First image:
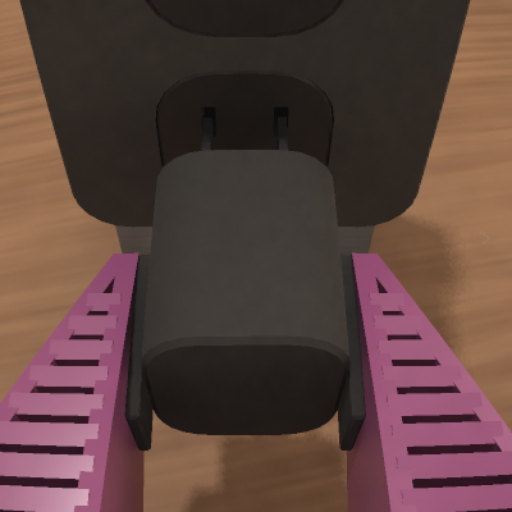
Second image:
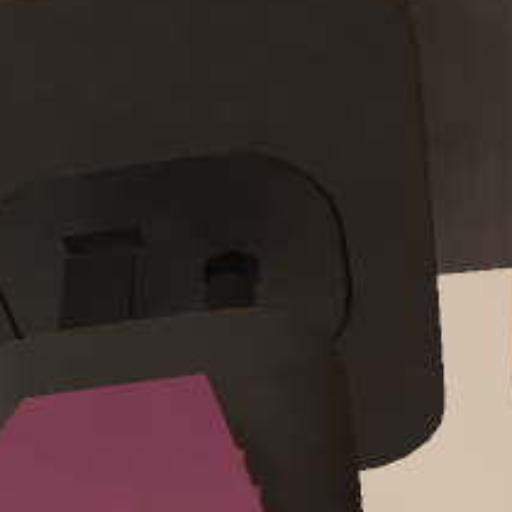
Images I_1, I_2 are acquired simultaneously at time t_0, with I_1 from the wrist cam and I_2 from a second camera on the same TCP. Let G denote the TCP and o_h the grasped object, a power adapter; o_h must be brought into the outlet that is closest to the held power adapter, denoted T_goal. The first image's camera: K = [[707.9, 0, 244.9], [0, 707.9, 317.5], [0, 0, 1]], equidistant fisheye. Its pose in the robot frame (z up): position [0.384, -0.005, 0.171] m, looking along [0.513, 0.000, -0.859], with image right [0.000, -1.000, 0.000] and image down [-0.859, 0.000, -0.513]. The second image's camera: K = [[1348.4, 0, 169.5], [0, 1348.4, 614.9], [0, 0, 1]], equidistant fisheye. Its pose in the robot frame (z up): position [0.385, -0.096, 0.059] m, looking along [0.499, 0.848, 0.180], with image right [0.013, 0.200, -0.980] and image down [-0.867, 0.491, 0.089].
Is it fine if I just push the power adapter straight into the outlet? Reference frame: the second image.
Yes. It's lined up and straight, so slide it straight in.
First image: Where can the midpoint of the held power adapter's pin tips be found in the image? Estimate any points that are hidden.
[244, 149]
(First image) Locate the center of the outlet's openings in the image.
[244, 142]
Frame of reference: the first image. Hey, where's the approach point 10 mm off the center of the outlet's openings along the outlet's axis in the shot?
[244, 183]
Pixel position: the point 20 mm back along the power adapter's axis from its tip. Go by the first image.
[245, 237]
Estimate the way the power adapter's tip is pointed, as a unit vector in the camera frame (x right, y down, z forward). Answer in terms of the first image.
[0.00, -0.86, 0.51]
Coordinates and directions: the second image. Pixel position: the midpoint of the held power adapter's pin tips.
[168, 295]
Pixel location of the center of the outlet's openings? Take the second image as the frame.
[171, 280]
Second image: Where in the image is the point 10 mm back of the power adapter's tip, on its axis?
[167, 375]
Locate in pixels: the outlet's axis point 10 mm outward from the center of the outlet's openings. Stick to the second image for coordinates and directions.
[170, 359]
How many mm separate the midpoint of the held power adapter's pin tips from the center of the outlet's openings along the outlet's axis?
2 mm
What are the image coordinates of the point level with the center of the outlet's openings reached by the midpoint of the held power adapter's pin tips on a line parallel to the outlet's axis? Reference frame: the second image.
[168, 281]
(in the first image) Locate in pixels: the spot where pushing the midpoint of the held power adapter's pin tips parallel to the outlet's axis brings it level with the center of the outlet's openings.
[244, 141]
